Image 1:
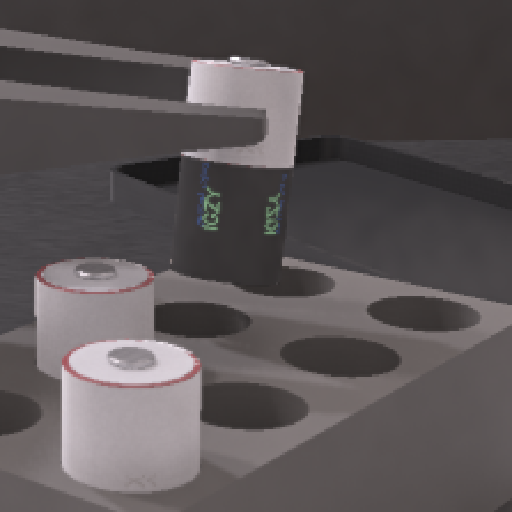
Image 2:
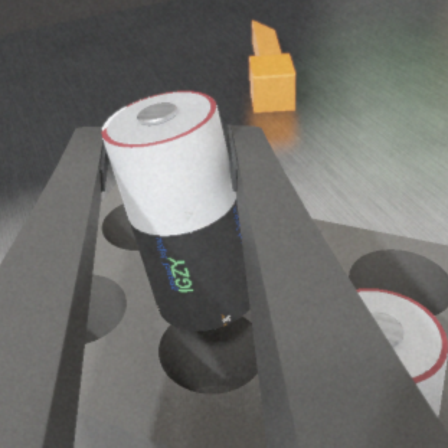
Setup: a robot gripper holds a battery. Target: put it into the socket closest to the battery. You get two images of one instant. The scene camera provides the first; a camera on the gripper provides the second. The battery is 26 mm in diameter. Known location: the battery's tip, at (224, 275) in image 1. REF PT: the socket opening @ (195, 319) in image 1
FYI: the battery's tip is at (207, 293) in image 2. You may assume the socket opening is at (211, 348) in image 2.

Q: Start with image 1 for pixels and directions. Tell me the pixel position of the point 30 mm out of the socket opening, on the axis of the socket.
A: (196, 197)
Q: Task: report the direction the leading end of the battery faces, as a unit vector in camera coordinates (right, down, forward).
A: [-0.10, 0.99, 0.06]
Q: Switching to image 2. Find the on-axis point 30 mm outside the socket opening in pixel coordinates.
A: (203, 254)
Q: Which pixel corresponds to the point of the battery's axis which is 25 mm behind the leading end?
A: (184, 210)
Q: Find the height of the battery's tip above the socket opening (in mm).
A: 11.5 mm
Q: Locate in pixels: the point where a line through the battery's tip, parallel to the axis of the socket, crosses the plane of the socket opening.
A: (210, 327)
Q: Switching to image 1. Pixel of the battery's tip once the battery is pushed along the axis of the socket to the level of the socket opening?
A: (223, 321)
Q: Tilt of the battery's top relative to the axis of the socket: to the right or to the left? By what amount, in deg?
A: Right, 5°
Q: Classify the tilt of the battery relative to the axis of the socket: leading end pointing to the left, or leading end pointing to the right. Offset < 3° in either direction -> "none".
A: Left
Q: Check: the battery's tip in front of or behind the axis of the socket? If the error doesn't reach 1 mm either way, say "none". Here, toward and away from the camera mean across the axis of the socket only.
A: In front
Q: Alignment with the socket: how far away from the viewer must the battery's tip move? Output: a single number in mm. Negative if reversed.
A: 1.3
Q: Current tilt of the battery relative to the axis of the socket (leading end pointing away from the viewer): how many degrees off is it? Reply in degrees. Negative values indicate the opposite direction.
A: -8
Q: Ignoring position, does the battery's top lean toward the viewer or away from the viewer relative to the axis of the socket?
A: Away
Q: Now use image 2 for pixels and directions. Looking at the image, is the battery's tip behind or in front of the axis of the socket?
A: Behind
